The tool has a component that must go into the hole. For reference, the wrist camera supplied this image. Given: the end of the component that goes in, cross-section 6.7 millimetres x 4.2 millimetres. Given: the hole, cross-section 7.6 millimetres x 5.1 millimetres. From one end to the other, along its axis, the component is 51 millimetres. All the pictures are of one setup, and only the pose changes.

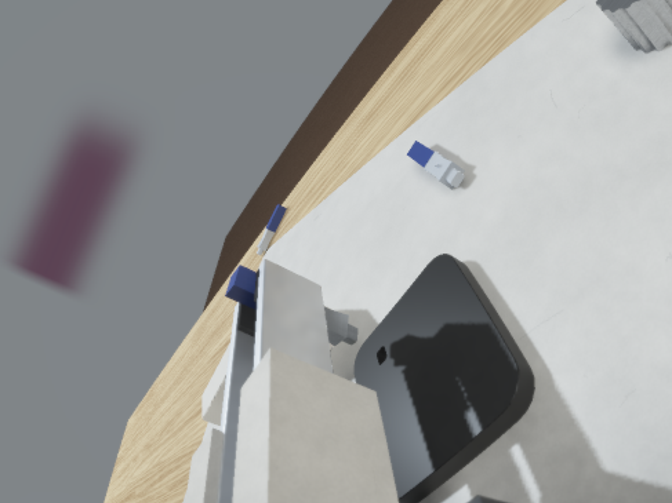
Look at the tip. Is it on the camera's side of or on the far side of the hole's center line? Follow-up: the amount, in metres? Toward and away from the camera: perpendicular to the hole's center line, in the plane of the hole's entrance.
0.0044 m to the far side
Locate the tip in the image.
(354, 336)
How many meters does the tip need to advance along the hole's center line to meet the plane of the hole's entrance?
0.0115 m

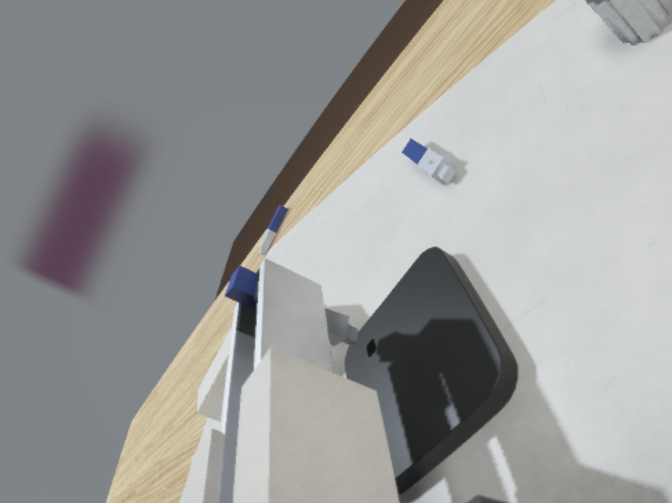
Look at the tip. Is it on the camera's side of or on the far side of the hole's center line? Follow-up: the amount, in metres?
0.0013 m to the far side
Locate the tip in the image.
(354, 337)
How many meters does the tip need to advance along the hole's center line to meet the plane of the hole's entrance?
0.0078 m

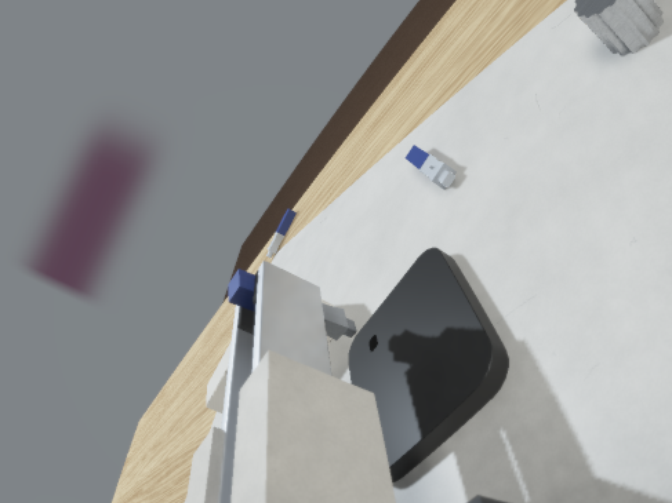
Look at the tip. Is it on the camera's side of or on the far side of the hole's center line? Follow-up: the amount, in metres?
0.0025 m to the camera's side
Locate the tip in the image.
(352, 329)
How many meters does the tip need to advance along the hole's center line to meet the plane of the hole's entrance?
0.0122 m

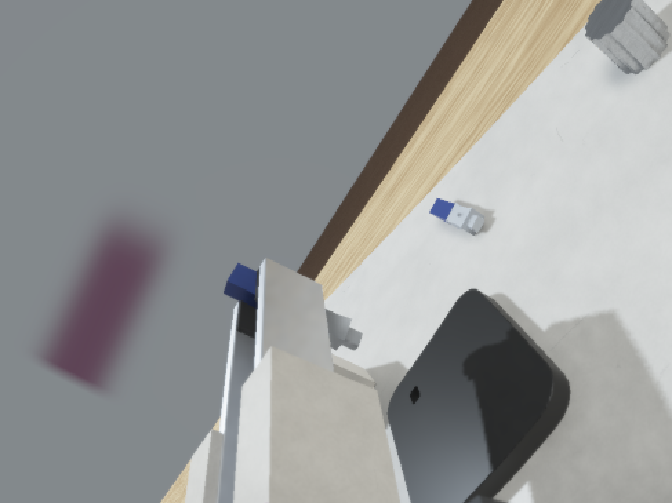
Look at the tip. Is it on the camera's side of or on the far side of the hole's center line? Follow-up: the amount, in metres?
0.0006 m to the far side
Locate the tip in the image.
(358, 342)
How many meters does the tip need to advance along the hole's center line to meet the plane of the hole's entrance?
0.0293 m

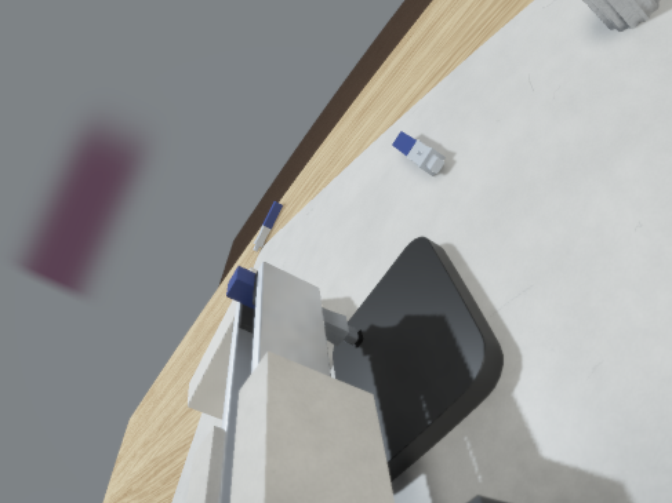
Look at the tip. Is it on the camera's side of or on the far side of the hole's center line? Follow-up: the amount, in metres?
0.0000 m
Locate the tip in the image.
(354, 337)
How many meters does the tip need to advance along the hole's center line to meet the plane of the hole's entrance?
0.0018 m
